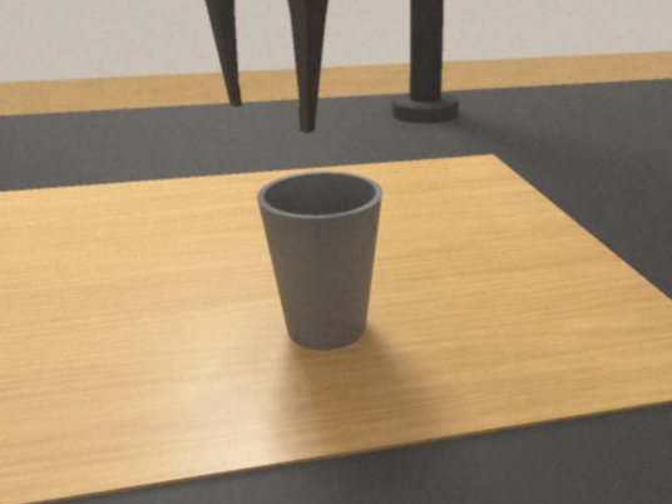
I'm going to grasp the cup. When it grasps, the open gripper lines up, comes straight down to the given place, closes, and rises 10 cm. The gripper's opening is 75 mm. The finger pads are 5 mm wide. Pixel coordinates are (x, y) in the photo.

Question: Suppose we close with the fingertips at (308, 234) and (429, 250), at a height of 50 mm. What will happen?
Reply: A finger hits the cup on the way in.
